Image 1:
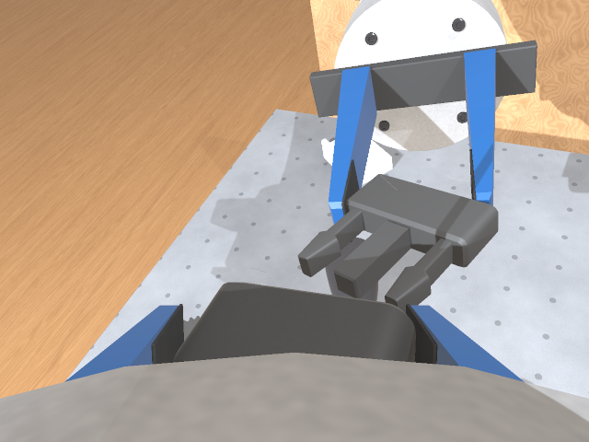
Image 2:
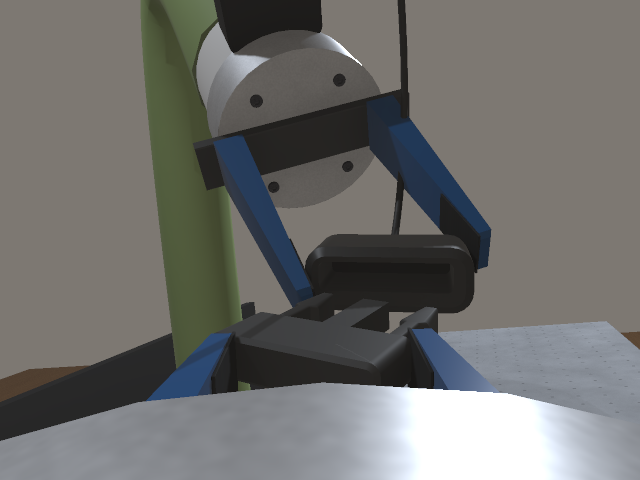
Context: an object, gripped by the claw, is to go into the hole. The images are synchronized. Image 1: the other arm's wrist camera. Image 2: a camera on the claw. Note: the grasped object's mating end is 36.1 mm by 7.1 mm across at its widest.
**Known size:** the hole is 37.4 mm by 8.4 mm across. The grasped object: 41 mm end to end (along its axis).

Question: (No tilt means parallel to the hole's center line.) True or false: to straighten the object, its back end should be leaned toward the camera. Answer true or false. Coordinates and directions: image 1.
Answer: false

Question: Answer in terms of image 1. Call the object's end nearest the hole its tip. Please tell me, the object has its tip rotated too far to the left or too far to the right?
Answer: Too far to the left.

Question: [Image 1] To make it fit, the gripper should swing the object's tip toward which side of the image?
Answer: Right

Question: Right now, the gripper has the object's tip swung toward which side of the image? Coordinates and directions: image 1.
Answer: Left

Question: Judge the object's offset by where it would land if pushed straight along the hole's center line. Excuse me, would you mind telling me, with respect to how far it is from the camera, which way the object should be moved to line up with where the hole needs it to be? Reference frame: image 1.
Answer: Nearer the camera

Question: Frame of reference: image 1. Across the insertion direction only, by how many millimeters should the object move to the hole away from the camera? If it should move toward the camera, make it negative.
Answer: -5.0 mm

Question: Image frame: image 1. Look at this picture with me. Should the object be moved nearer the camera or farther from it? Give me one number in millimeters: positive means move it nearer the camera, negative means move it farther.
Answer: +5.0 mm

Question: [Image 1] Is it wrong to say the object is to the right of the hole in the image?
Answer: No
